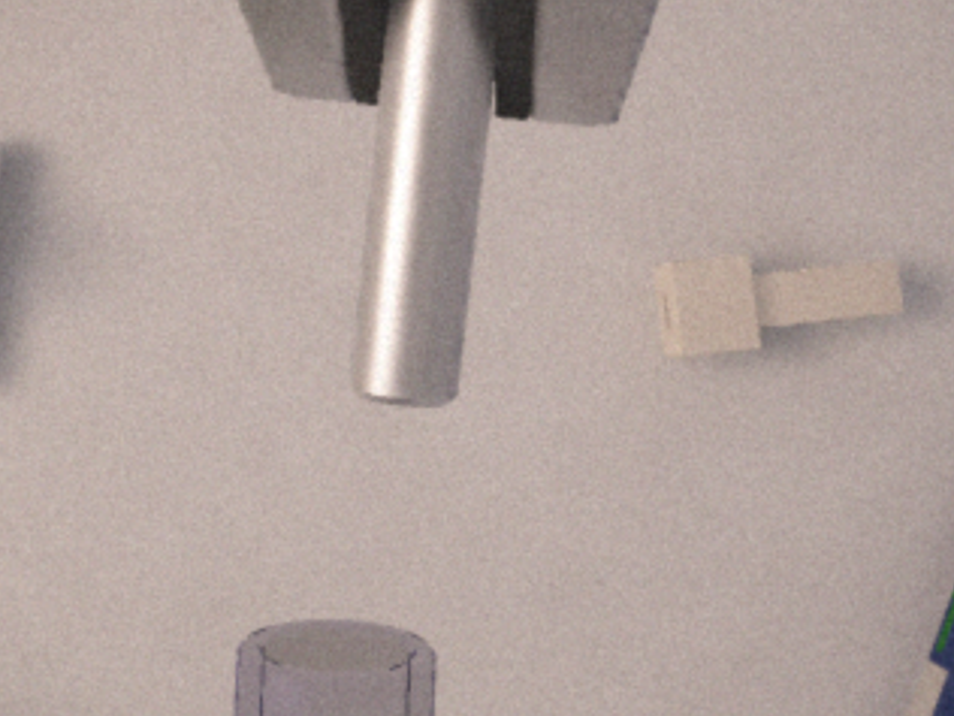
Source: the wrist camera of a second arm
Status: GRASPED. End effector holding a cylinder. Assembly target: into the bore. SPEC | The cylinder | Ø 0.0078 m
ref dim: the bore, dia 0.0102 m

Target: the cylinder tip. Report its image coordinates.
(401, 397)

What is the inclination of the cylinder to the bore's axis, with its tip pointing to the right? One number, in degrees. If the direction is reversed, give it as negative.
-4

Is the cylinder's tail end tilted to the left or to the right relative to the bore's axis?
right

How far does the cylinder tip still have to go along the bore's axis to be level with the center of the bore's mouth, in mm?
17.1 mm

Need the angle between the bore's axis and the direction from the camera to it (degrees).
73°

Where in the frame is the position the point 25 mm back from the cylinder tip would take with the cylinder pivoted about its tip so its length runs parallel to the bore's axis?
(417, 41)

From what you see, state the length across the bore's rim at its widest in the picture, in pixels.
148 px

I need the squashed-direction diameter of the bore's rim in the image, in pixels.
45 px

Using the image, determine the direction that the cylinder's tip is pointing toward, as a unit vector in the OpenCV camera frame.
[-0.11, 0.99, 0.04]

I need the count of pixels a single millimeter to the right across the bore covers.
14.6

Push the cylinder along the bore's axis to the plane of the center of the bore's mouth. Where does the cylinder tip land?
(390, 647)

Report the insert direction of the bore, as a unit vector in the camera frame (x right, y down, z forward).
[-0.04, 1.00, -0.04]

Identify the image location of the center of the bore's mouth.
(337, 645)

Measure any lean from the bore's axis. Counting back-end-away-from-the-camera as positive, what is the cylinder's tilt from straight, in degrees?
-5 degrees

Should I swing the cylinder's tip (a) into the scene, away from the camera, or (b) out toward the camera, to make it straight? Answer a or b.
b

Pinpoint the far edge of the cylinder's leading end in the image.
(401, 390)

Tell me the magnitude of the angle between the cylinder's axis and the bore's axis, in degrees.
6°
